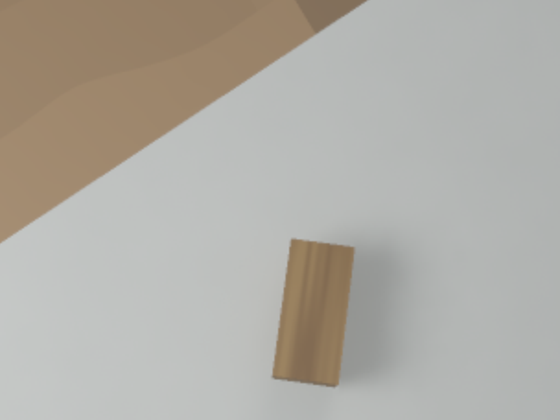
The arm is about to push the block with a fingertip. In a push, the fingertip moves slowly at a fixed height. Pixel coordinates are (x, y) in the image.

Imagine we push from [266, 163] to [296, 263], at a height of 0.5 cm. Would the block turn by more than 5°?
No

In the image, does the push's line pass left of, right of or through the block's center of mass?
Through it

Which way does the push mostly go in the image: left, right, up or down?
down
